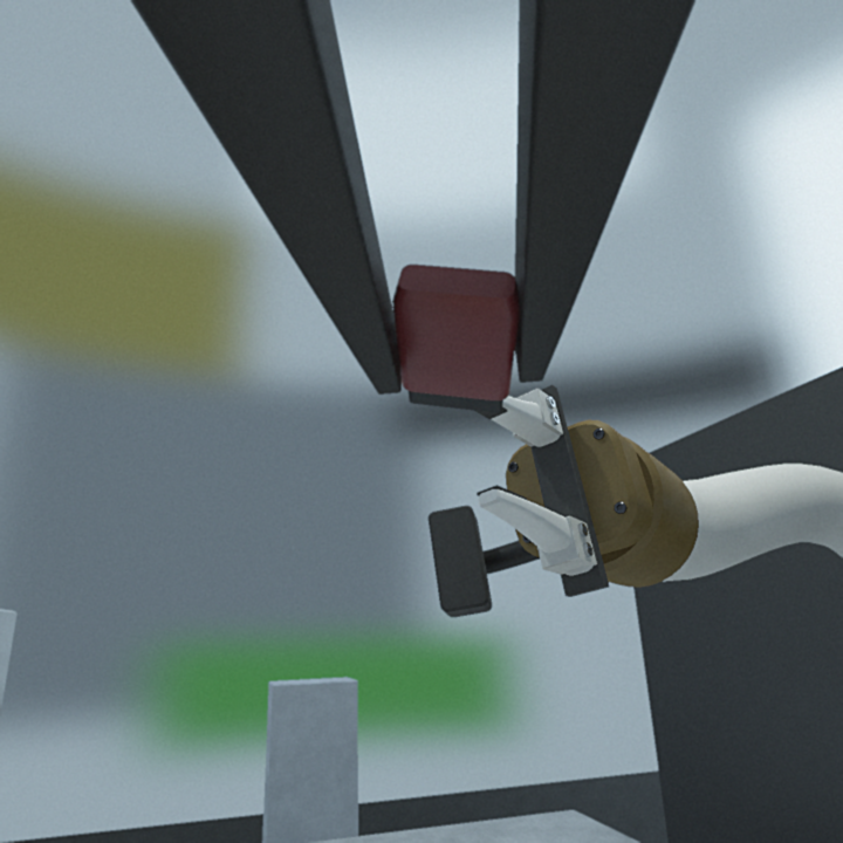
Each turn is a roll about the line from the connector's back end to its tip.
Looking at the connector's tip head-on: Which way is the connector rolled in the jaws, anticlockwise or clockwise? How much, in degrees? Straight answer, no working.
anticlockwise, 11°
